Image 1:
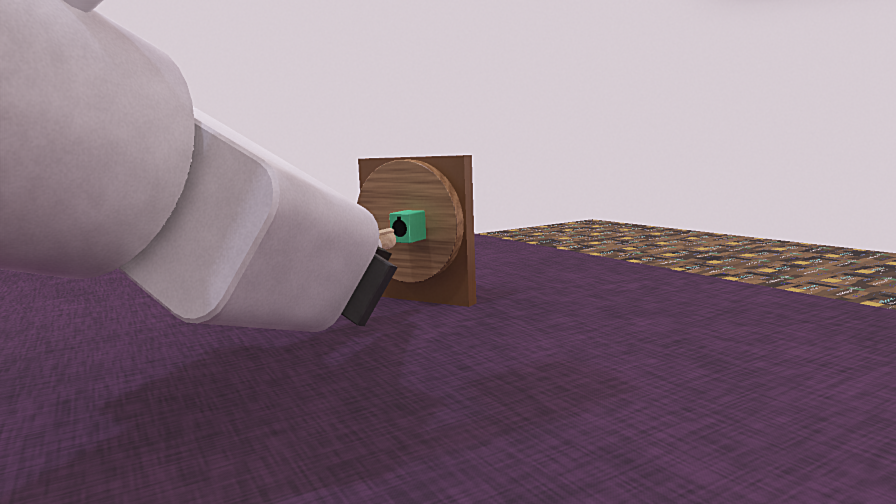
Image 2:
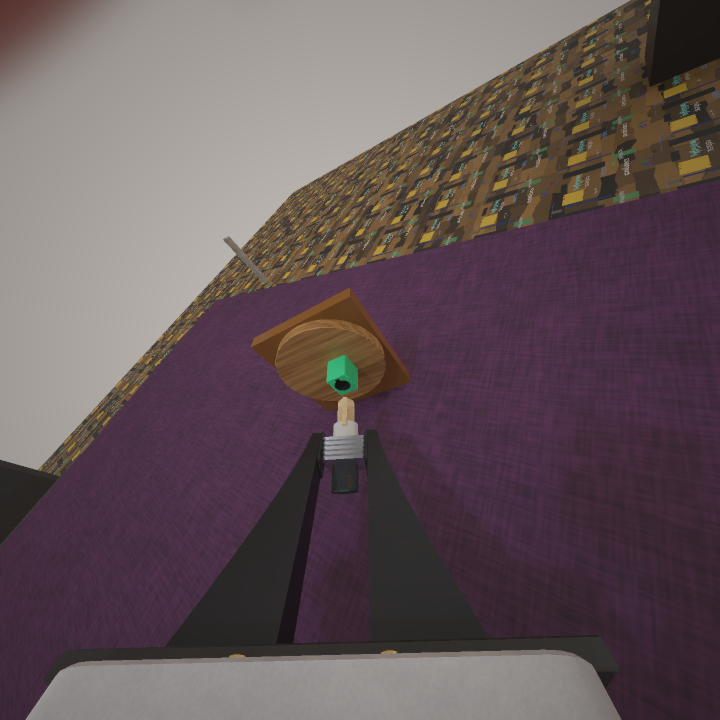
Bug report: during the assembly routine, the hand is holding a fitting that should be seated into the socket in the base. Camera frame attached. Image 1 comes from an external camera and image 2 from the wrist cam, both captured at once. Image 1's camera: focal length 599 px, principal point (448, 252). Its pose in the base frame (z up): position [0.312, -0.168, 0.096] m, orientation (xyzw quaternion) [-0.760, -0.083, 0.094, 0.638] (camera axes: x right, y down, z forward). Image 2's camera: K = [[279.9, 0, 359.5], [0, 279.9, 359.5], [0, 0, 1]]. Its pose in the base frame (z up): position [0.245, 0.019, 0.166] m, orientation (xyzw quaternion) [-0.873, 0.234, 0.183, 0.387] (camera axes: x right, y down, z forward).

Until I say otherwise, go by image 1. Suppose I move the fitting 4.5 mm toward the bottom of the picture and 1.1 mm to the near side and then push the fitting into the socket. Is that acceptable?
No. That move goes the wrong way. Roll the fitting 25° counterclockwise, as seen from its tail end. Move the fitting 4.5 mm toward the top of the picture and 1.1 mm to the near side. Then push it straight in.
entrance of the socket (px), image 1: (399, 228)
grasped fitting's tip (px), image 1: (389, 239)
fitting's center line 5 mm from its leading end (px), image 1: (383, 240)
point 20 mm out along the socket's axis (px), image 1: (377, 233)
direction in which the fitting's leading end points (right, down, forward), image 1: [0.51, -0.16, 0.84]
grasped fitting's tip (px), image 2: (346, 402)
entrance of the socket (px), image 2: (342, 385)
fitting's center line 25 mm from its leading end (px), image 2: (345, 441)
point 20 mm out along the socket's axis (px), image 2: (341, 413)
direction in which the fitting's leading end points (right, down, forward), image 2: [-0.02, -0.72, 0.69]
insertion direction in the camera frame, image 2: [-0.02, -0.72, 0.69]
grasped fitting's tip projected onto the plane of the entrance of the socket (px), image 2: (346, 389)
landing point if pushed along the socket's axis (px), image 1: (399, 236)
